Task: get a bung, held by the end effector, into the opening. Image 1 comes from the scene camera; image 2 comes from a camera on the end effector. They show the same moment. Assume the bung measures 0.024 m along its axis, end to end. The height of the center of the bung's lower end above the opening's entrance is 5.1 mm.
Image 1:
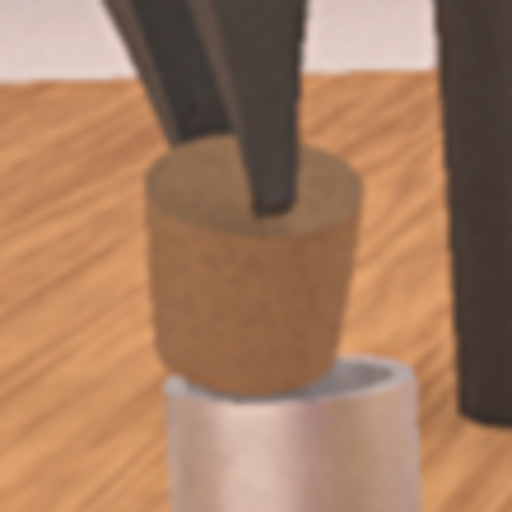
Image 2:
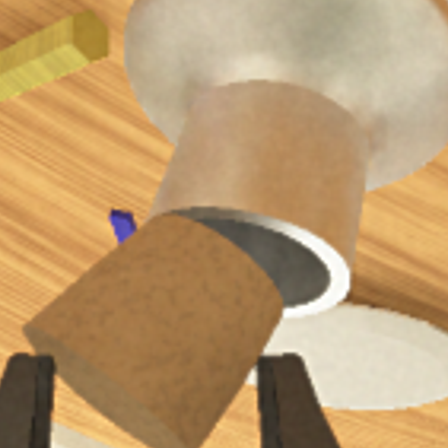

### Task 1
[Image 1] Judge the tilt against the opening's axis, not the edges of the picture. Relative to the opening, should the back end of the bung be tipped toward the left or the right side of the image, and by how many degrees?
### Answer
Toward the left side, 5.5 degrees
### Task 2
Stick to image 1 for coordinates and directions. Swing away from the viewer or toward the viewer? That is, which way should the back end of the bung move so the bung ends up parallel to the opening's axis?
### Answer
Away
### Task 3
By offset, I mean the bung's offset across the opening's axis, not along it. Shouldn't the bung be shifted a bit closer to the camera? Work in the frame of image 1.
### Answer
No
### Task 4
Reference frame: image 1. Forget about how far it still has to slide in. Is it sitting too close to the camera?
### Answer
Yes
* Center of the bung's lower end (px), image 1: [245, 349]
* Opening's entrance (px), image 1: [289, 378]
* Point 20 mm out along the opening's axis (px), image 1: [280, 225]
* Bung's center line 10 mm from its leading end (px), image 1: [249, 280]
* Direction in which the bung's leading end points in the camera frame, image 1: [-0.04, 0.88, 0.47]
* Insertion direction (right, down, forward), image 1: [0.06, 0.99, 0.15]
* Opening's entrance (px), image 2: [242, 268]
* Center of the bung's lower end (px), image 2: [212, 272]
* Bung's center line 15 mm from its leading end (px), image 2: [145, 351]
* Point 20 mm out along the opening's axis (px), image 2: [205, 387]
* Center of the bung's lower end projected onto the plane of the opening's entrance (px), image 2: [222, 242]
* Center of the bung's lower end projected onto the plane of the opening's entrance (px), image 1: [248, 388]
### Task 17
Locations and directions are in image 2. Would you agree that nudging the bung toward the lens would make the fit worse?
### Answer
Yes
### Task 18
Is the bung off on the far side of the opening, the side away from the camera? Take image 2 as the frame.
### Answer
No
